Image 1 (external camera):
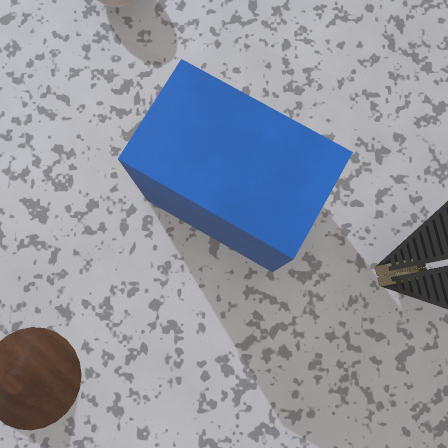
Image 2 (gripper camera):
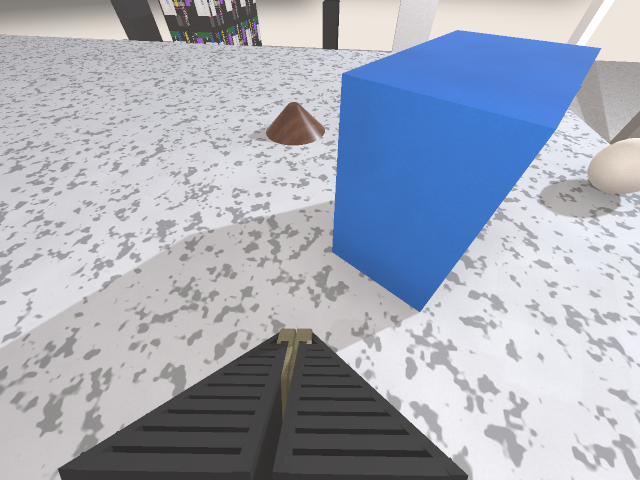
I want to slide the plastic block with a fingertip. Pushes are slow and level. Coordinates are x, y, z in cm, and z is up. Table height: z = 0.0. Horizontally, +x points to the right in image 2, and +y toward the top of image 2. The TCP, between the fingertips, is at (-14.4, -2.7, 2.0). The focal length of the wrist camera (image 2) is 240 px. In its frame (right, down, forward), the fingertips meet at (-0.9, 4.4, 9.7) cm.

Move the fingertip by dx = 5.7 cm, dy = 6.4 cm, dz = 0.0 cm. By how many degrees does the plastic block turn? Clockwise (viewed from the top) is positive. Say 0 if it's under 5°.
0
